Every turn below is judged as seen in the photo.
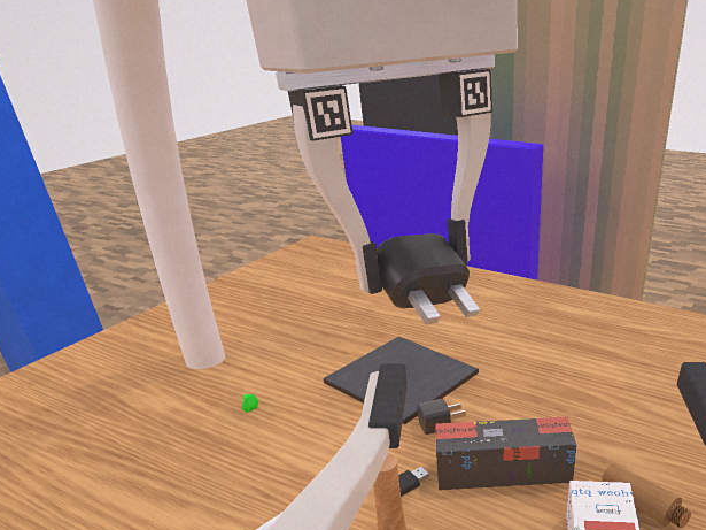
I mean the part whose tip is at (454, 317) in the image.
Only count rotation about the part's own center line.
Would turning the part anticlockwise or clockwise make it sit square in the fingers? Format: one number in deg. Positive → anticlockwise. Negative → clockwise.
10
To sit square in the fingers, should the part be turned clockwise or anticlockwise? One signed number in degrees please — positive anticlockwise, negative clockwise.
10
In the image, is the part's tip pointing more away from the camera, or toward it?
Toward
